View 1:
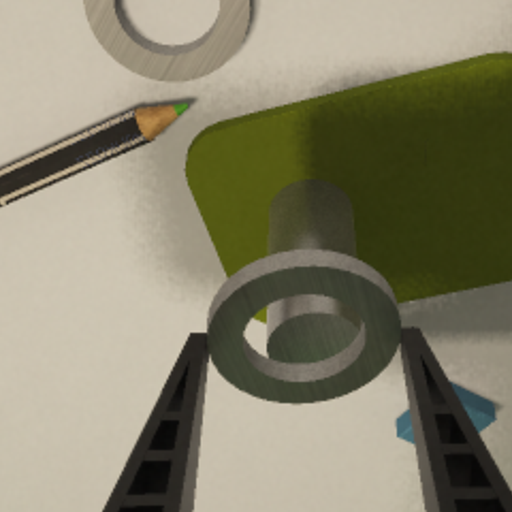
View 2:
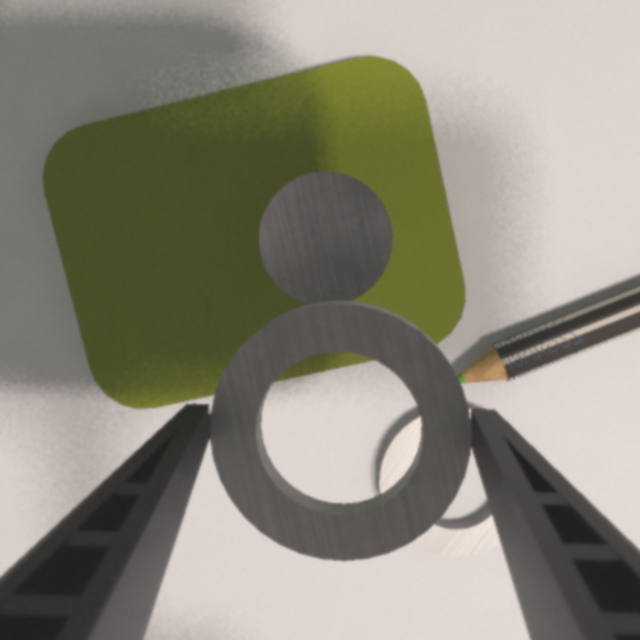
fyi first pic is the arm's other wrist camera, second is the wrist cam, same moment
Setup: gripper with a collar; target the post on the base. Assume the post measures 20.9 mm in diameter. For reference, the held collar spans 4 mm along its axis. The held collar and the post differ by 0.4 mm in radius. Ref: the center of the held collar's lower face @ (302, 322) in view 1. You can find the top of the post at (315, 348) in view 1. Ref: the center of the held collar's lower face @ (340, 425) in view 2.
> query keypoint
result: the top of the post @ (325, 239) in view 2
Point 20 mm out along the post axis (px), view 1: (318, 421)
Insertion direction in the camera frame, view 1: [0.01, -0.73, 0.69]
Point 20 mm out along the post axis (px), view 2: (322, 241)
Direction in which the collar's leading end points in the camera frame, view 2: [0.10, -0.09, 0.99]
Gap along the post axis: 17.8 mm
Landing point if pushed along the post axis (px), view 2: (340, 396)
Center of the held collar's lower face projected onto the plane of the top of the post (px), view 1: (300, 258)
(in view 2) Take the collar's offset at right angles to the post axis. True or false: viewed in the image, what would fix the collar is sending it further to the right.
False
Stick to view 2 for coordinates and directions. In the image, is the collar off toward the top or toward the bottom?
Bottom
